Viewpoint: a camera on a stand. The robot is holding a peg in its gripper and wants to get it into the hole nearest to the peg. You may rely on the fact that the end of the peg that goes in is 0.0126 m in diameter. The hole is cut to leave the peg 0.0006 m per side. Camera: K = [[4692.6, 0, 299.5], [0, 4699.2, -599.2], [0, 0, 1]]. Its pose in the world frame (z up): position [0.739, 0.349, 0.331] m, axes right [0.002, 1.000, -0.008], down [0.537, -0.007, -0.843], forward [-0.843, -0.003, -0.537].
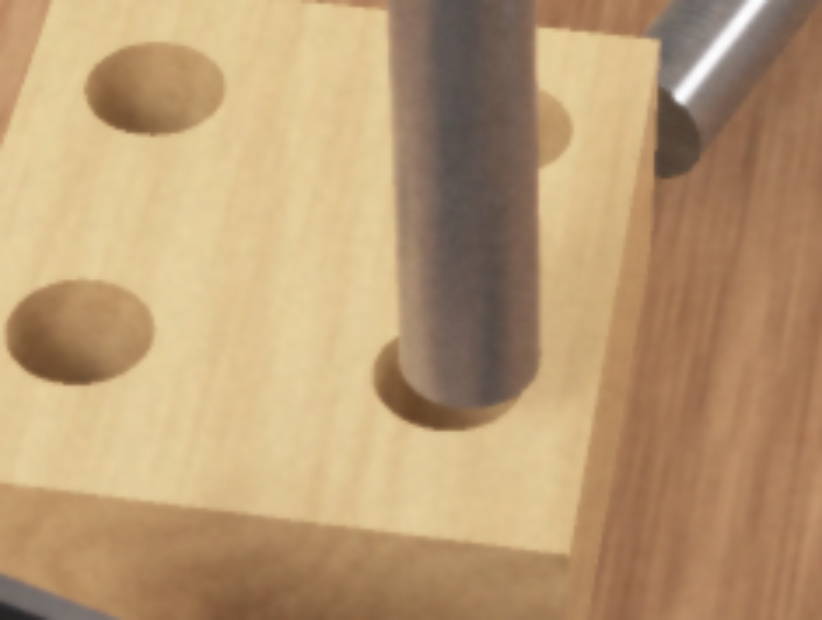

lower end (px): (470, 357)
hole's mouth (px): (448, 376)
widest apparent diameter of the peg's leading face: 142 px
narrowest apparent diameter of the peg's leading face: 102 px
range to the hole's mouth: 43.5 cm
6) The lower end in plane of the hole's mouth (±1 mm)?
no
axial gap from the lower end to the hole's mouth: 9.8 mm
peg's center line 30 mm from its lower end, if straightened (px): (474, 97)
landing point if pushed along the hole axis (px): (468, 437)
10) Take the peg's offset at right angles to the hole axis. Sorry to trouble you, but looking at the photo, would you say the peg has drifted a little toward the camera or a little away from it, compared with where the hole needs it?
toward
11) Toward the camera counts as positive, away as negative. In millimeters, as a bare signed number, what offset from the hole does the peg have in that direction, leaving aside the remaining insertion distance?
7.6
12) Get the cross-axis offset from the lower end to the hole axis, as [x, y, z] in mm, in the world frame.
[-7.7, -1.6, 0.0]
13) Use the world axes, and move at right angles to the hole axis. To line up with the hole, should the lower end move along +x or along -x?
-x
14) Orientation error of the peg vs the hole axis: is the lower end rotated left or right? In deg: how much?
right, 2°
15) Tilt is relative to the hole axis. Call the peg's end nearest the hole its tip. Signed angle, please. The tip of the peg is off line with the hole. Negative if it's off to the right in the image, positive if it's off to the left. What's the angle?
-2°
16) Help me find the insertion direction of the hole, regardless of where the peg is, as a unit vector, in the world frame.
[0.00, 0.00, -1.00]
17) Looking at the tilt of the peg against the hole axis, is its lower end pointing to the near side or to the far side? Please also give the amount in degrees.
far side, 1°
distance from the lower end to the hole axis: 7.8 mm
